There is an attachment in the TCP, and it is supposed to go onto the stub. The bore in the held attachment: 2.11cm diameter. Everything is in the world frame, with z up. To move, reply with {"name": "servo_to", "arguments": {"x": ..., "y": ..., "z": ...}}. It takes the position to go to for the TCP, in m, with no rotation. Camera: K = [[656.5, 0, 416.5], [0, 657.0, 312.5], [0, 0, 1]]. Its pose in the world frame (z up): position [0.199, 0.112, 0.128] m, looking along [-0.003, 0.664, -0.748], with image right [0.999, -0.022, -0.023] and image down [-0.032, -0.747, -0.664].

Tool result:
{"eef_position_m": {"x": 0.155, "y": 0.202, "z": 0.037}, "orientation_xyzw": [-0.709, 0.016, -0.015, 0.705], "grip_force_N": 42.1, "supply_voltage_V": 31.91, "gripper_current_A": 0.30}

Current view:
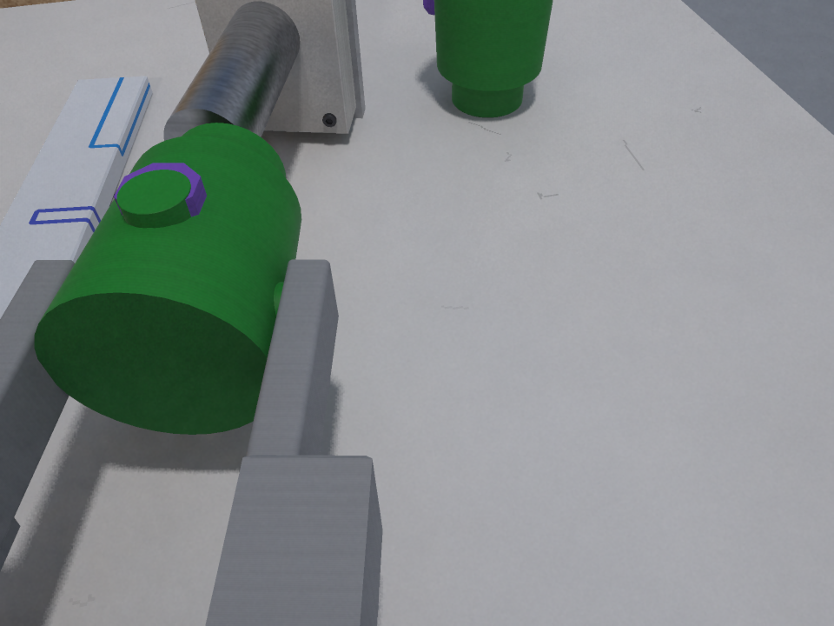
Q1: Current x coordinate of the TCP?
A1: 0.155 m

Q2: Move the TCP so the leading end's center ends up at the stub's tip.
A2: {"name": "servo_to", "arguments": {"x": 0.148, "y": 0.211, "z": 0.037}}

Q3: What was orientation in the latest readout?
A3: [-0.709, 0.016, -0.015, 0.705]

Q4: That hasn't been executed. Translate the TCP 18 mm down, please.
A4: {"name": "servo_to", "arguments": {"x": 0.155, "y": 0.202, "z": 0.019}}
